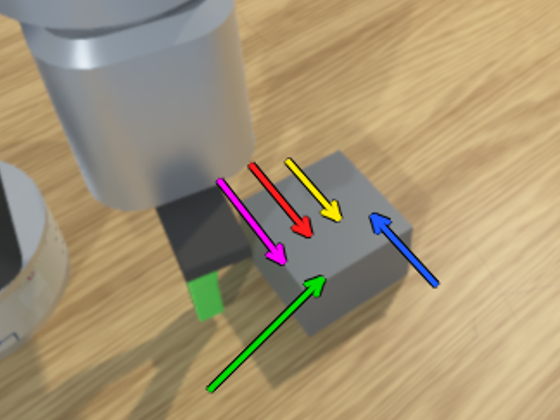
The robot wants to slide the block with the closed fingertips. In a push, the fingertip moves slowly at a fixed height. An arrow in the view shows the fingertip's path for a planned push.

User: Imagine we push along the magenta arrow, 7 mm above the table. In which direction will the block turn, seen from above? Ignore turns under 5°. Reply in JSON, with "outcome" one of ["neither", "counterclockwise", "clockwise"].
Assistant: {"outcome": "counterclockwise"}
